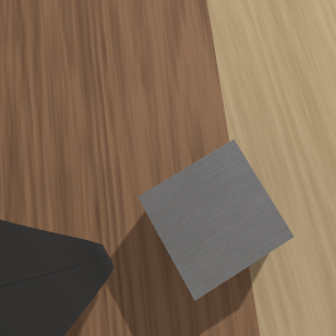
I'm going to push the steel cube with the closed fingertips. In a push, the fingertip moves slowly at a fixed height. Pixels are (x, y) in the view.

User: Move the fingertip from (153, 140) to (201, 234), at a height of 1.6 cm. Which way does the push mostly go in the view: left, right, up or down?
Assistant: down

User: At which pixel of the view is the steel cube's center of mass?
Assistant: (215, 216)

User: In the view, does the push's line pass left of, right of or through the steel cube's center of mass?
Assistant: Left of it

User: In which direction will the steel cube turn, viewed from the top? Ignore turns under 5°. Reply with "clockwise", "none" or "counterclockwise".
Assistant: counterclockwise
